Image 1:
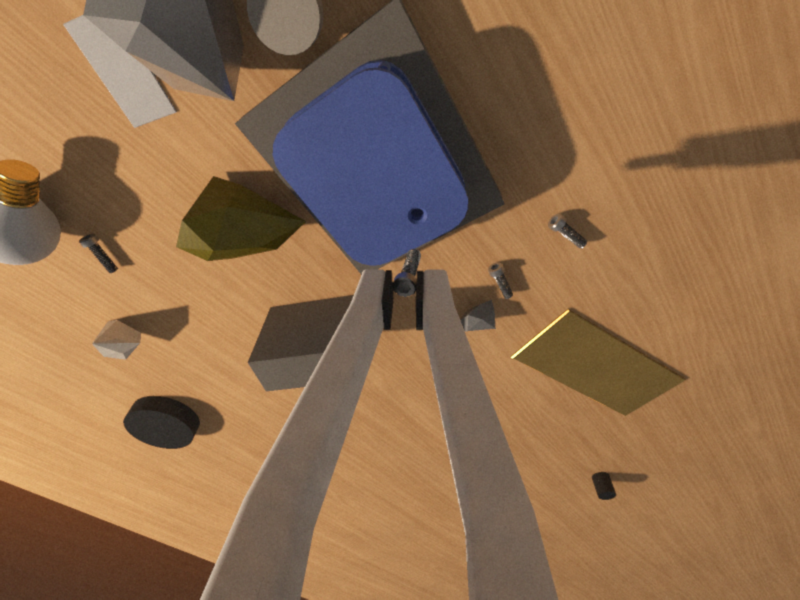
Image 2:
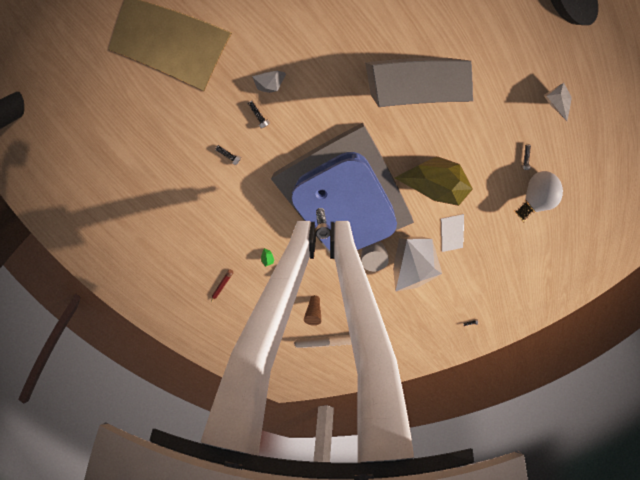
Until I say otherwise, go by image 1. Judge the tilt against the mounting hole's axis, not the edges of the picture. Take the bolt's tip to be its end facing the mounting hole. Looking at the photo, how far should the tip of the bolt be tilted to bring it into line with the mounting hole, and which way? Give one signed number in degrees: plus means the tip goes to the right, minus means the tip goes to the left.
-9.2°
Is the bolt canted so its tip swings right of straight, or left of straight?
Right
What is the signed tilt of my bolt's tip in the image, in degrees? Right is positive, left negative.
9.2°
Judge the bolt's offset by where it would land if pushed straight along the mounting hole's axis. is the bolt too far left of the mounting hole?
yes
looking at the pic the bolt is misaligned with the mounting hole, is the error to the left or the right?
to the left
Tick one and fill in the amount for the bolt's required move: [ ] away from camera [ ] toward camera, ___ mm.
Toward camera, 2.9 mm
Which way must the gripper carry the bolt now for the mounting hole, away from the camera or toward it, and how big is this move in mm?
Toward the camera, 2.9 mm.
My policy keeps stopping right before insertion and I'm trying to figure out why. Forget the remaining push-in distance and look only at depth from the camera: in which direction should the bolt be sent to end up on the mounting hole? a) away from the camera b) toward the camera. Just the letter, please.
b
